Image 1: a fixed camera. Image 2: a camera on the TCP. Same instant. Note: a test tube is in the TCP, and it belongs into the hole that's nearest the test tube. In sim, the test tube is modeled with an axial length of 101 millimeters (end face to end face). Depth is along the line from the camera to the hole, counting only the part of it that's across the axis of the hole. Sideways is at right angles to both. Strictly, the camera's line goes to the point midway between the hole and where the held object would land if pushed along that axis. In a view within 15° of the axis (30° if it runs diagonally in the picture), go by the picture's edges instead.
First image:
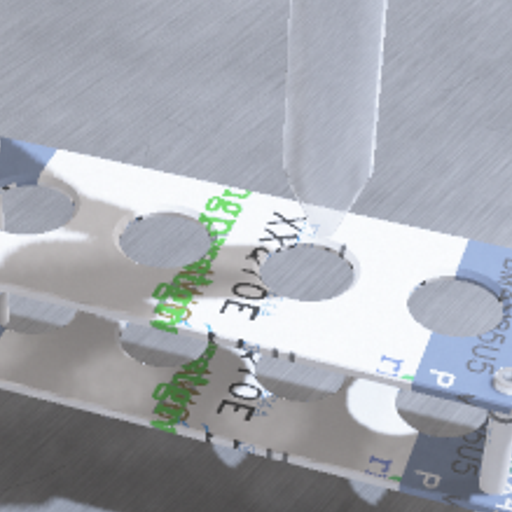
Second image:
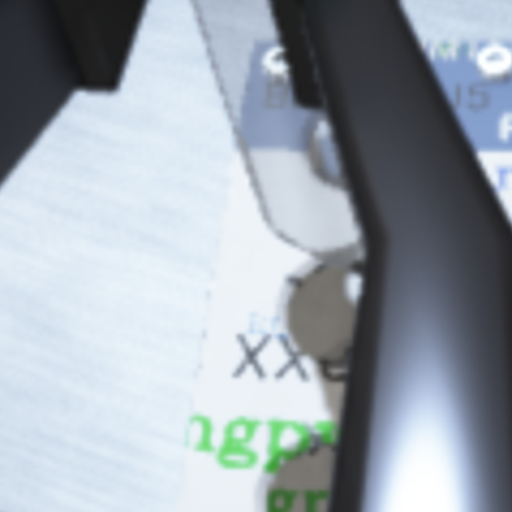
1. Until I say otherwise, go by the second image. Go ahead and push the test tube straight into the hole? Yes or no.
No. Shift the test tube 1 mm left and 2 mm to the near side. Then slide it straight in.
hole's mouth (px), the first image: [307, 267]
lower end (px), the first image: [323, 231]
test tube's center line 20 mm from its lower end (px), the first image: [329, 141]
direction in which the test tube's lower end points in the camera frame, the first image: [0.01, 0.76, 0.65]
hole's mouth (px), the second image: [349, 308]
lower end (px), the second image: [341, 255]
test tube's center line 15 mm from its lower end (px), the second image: [322, 192]
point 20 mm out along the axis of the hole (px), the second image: [324, 228]
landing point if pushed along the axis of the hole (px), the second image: [352, 292]
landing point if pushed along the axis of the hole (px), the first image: [320, 271]
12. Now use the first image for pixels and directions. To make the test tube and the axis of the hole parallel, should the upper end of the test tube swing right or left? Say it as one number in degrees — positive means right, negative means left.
1
